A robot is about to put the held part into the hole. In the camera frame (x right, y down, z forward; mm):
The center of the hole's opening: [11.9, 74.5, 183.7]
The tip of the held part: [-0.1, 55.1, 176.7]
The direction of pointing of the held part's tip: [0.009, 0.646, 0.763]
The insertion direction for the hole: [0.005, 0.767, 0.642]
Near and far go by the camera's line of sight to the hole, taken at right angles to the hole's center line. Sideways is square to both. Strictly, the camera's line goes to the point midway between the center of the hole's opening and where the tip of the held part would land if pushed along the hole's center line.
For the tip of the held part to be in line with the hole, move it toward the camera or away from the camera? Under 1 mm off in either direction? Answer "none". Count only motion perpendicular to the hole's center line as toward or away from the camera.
toward

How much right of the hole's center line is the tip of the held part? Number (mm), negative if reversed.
-12.3

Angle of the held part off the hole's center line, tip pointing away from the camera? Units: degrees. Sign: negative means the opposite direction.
10
